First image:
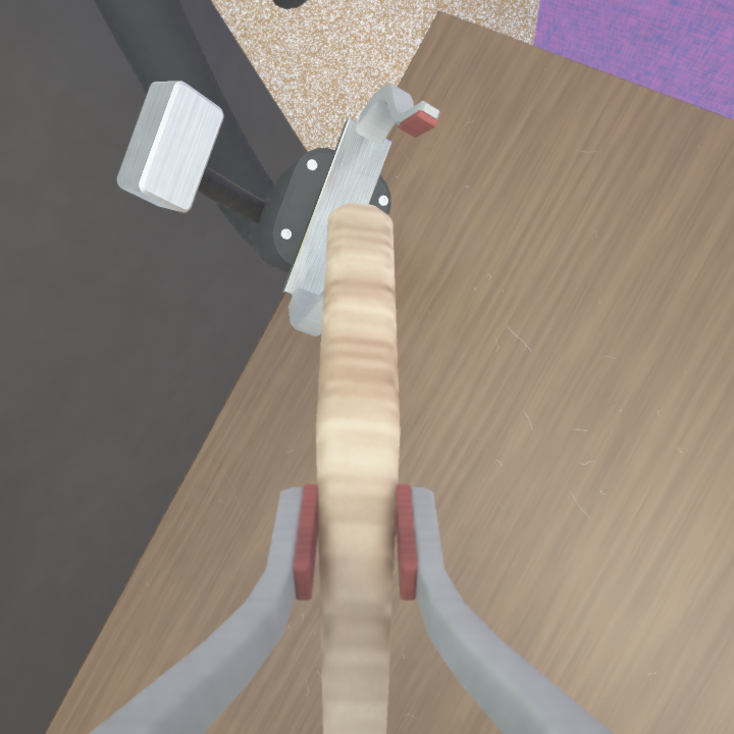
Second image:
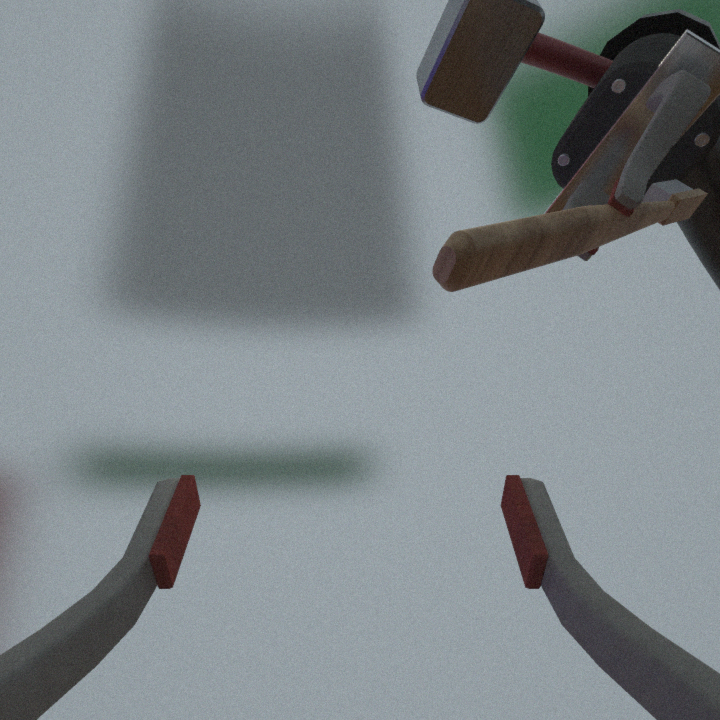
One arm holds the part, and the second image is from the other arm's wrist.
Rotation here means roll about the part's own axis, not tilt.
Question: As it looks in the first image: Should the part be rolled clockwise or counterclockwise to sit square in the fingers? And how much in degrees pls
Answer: Counterclockwise, 10°
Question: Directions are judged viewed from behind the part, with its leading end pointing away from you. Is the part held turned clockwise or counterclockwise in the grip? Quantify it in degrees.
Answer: Clockwise, 10°
